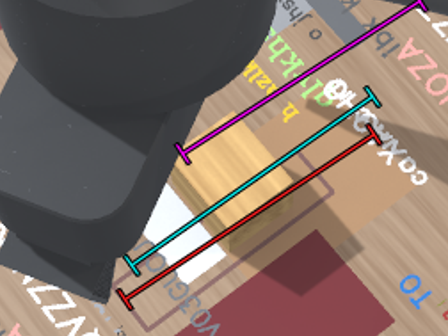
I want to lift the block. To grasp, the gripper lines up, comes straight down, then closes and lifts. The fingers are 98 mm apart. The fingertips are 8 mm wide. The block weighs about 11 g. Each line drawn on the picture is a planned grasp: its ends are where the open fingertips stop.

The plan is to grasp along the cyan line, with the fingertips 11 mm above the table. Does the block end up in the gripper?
Yes
